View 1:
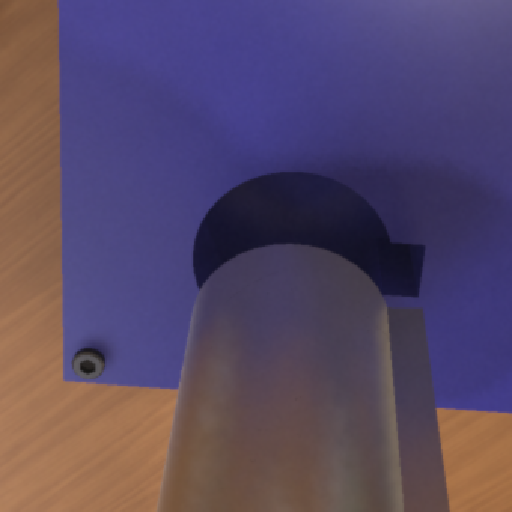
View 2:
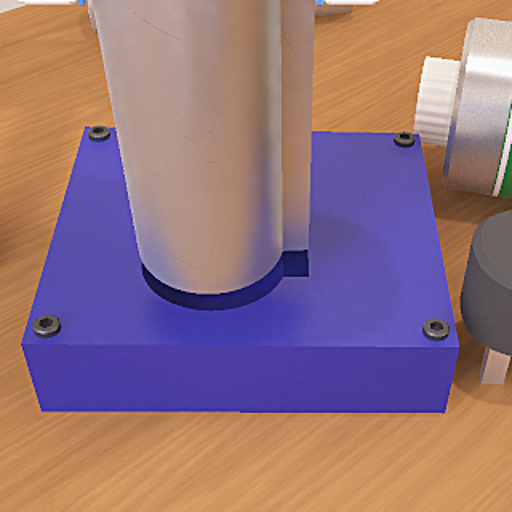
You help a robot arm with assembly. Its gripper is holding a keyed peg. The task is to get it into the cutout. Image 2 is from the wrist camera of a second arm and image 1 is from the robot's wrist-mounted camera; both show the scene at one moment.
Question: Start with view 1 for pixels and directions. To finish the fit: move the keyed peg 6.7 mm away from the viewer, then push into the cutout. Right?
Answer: No. That move goes the wrong way. Tilt the keyed peg's rear end 5° toward the viewer, pivoting on its tip. Roll it 4° clockwise, as seen from its rear end. Shift the keyed peg 6.7 mm toward the viewer. Then push it straight in.
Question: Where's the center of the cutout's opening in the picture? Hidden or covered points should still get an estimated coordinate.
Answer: (292, 262)
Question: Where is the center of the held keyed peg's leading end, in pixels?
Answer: (290, 322)
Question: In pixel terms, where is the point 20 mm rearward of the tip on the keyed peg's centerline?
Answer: (287, 394)
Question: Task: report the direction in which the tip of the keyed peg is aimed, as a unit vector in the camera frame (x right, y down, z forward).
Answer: [0.03, -0.48, 0.88]
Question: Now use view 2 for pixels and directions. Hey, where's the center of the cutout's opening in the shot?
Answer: (214, 261)
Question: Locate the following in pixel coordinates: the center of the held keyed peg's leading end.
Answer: (212, 244)
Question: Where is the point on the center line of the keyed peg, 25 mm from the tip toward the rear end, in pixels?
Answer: (204, 167)
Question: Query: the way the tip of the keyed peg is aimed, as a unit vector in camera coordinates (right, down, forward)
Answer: [-0.03, 0.61, 0.79]
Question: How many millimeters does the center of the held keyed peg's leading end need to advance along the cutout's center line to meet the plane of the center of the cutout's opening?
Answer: 11.4 mm
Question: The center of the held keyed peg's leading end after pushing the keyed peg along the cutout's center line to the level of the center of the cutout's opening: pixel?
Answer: (214, 277)
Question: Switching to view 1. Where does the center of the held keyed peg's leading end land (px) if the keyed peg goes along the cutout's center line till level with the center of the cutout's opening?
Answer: (291, 291)
